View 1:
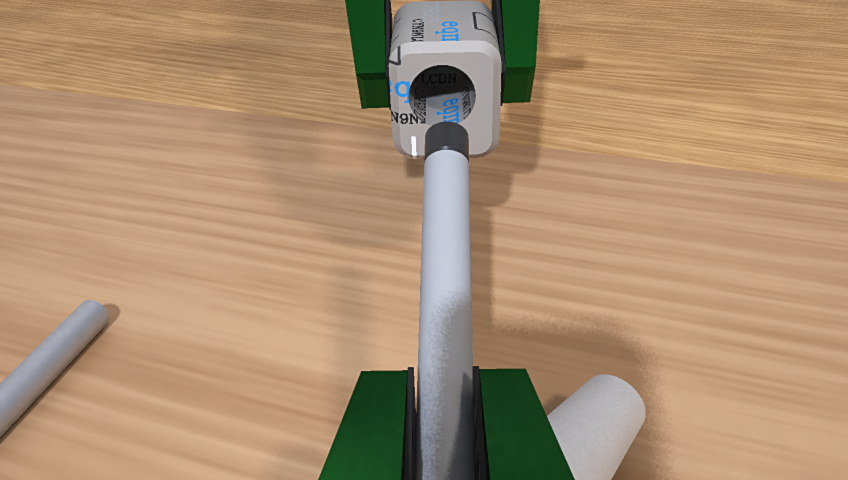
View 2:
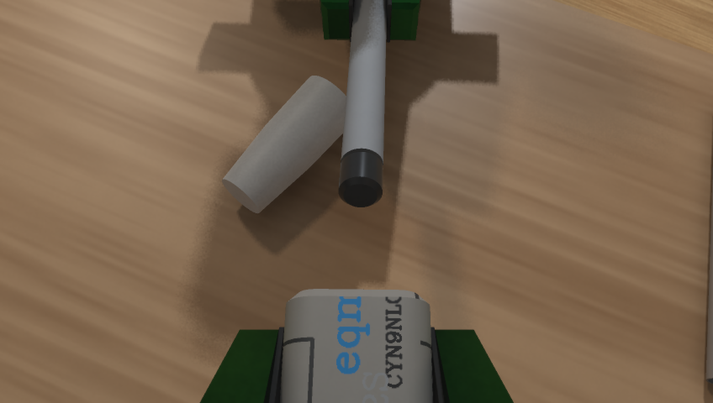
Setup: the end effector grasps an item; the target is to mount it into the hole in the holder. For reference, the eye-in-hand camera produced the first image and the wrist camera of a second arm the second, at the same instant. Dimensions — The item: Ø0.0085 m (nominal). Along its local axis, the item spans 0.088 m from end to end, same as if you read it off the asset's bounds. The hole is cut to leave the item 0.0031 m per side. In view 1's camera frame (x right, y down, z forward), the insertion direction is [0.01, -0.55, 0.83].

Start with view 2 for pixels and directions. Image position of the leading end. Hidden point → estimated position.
(360, 195)
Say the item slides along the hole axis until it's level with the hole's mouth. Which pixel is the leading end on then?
(358, 305)
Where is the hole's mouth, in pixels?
(362, 308)
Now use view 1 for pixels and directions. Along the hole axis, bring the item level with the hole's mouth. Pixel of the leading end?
(445, 89)
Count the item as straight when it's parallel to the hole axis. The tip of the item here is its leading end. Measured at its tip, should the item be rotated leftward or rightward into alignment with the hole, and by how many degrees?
Leftward, 2°
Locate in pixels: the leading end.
(446, 134)
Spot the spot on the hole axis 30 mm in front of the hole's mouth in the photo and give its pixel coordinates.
(444, 162)
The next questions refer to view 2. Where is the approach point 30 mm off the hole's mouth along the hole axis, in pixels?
(364, 162)
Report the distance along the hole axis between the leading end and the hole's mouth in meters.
0.022 m
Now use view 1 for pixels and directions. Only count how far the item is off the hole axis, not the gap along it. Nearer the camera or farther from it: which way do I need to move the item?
Farther from it.
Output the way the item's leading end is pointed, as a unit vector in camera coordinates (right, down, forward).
[0.02, -0.77, 0.64]
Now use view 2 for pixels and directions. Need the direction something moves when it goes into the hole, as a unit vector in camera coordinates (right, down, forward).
[-0.02, 0.89, -0.45]
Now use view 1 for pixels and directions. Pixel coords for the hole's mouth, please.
(442, 96)
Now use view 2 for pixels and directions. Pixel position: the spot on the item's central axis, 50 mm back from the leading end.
(368, 45)
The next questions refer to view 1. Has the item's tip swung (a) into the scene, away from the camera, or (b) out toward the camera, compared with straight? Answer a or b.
b
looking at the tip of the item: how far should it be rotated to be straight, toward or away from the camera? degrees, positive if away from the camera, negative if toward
+16°
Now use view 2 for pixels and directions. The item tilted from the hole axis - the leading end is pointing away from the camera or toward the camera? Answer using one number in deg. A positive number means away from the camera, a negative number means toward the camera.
-16
